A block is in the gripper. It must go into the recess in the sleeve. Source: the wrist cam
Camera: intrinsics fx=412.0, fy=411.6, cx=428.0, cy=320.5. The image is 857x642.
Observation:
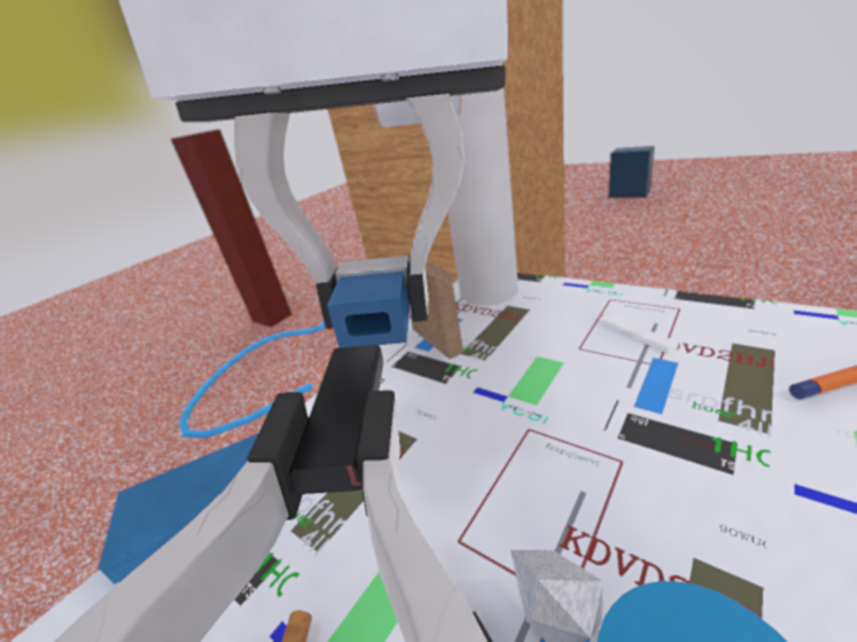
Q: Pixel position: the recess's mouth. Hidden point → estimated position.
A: (368, 324)
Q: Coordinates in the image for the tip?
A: (358, 356)
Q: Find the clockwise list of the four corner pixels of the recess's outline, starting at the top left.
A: (343, 315), (388, 311), (392, 333), (348, 337)
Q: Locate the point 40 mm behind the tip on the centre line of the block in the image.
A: (329, 469)
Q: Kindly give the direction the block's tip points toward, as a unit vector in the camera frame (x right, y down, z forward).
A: [0.00, -0.51, 0.86]
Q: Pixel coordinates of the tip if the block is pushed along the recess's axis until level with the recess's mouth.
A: (369, 314)
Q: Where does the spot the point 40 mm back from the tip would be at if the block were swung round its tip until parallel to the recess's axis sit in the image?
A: (330, 469)
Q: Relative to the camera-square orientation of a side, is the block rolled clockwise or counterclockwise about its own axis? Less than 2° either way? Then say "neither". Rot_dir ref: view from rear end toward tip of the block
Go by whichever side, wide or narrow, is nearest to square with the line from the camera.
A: counterclockwise
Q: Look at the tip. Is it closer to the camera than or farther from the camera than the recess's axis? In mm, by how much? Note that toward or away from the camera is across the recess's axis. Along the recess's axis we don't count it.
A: closer, 4.0 mm
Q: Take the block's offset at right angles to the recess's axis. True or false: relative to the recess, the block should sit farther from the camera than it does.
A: True
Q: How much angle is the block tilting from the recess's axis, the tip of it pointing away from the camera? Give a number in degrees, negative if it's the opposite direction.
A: 0
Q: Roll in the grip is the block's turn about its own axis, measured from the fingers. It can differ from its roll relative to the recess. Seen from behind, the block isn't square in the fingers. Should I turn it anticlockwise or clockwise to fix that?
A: clockwise
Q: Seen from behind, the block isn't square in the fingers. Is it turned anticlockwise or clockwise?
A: anticlockwise
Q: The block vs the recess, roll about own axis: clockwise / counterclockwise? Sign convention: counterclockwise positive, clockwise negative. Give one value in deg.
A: 0
